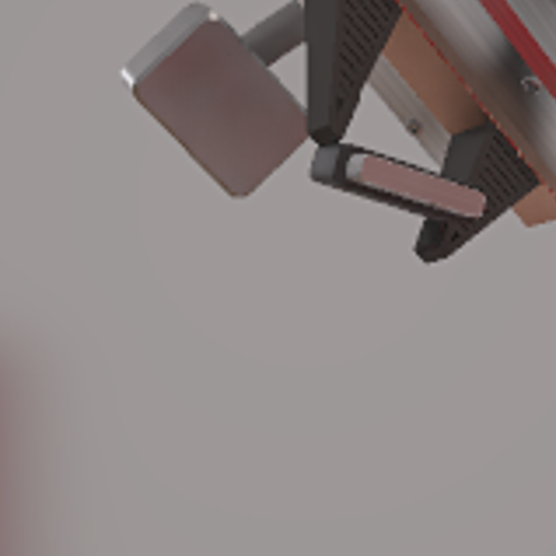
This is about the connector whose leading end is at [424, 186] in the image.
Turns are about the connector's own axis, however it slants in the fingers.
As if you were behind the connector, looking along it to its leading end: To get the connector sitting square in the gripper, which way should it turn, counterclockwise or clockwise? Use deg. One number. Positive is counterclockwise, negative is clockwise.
26.4
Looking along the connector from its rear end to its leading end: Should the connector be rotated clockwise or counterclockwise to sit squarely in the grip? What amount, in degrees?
26.4 degrees counterclockwise
